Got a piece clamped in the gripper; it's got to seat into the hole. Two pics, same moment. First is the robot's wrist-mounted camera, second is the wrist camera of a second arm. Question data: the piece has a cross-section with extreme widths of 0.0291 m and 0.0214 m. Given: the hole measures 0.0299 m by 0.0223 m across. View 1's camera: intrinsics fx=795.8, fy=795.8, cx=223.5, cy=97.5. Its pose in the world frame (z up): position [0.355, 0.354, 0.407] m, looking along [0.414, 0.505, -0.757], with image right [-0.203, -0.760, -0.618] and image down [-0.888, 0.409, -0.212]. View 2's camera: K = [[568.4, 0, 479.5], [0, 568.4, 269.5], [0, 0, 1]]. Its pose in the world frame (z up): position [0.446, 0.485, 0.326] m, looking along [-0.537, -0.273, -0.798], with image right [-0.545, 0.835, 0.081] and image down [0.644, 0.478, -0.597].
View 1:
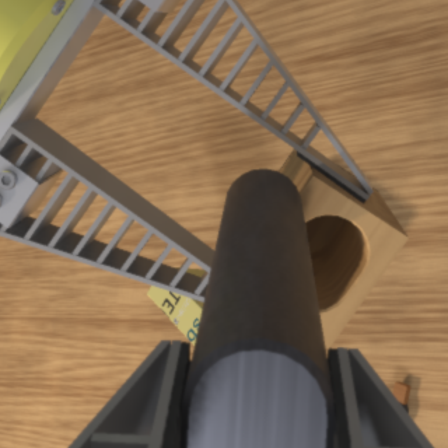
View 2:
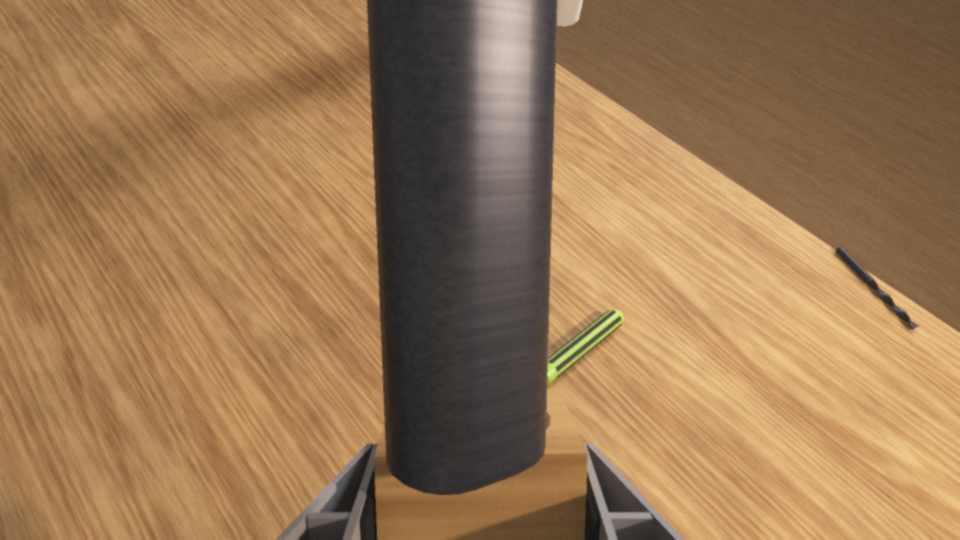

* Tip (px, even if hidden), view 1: (262, 218)
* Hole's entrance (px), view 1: (321, 264)
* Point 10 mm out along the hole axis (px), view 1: (325, 277)
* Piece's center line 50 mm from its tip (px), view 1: (260, 282)
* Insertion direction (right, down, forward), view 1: [0.02, -0.15, 0.99]
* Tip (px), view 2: (467, 455)
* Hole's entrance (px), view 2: (479, 417)
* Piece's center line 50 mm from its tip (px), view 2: (465, 170)
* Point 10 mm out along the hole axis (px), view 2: (478, 373)
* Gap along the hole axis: 3.0 mm
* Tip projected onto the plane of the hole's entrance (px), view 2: (467, 471)
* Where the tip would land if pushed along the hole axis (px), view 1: (262, 215)

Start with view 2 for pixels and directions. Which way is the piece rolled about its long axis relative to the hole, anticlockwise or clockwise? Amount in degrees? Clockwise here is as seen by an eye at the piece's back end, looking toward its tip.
Anticlockwise, 30.5 degrees

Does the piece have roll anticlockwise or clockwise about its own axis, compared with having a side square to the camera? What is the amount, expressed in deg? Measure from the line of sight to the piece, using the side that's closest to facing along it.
Anticlockwise, 30.7 degrees

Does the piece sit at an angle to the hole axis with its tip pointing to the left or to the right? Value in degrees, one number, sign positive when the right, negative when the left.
-0.1

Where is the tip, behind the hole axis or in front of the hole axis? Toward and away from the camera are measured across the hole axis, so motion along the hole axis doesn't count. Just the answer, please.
In front

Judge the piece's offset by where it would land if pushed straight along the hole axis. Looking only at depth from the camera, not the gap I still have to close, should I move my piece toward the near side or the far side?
Toward the far side.

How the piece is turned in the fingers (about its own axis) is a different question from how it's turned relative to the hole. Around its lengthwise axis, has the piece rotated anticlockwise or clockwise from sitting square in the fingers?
Clockwise

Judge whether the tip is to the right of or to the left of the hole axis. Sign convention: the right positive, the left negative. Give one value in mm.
-2.3

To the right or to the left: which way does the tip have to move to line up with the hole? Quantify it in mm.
Right, 2.3 mm

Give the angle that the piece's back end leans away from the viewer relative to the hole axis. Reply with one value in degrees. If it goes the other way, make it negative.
-2.6

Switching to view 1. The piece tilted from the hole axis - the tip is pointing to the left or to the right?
Right

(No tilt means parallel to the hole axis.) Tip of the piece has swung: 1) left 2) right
2
